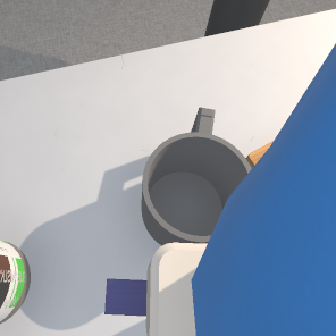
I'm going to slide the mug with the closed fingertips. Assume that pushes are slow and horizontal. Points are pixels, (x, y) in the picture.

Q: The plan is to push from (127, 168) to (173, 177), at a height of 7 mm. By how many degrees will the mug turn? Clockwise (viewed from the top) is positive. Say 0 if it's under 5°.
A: 31

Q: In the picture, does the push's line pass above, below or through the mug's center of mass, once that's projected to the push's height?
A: Above it

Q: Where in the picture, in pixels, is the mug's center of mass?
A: (190, 192)

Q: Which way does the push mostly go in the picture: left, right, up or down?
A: right
